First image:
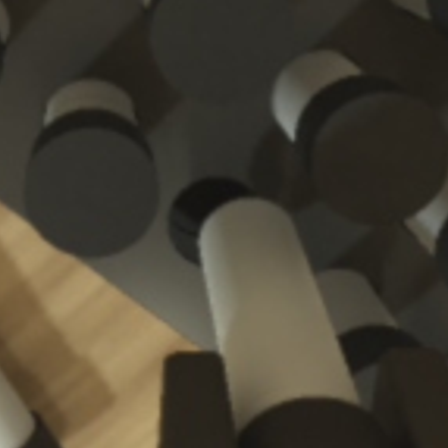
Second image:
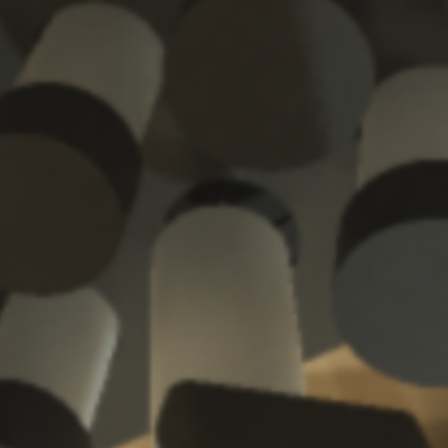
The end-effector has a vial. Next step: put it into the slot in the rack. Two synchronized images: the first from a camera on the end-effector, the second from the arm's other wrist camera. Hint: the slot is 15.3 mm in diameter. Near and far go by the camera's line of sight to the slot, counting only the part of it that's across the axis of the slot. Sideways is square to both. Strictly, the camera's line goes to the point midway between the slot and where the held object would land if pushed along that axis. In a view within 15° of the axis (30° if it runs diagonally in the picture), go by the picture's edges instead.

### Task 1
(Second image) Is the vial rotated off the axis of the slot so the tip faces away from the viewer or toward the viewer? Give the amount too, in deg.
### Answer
toward, 1.2°

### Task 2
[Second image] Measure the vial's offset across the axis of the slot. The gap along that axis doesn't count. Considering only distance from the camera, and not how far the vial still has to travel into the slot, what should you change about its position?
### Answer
Move it farther from the camera

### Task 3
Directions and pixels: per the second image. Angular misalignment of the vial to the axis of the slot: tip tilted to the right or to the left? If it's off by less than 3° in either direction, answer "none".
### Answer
left

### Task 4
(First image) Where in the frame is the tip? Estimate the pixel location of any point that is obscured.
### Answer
[246, 237]

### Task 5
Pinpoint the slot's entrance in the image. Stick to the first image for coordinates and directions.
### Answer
[215, 222]

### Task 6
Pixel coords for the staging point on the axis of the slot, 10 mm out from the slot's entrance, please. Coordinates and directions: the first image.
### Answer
[223, 245]

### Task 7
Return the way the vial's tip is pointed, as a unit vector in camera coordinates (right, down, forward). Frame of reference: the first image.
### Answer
[0.03, -0.42, 0.91]

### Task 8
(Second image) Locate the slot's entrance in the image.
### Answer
[230, 238]

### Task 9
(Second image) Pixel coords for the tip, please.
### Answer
[219, 256]

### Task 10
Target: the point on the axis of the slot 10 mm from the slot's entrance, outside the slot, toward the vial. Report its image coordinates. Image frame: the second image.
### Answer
[220, 286]

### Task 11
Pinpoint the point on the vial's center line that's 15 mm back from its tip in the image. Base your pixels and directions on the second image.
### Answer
[224, 343]

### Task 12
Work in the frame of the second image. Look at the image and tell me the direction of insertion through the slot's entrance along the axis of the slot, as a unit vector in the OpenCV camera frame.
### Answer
[0.29, -0.47, 0.83]

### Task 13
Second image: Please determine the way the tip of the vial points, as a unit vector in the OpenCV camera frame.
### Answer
[0.15, -0.52, 0.84]

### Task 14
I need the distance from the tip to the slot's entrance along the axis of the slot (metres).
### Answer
0.0098 m

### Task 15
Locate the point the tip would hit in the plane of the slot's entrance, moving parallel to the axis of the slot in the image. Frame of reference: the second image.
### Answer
[229, 211]

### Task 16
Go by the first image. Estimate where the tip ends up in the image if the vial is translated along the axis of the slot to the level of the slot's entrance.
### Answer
[237, 216]

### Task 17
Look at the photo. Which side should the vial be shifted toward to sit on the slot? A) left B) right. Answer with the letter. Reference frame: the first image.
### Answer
A
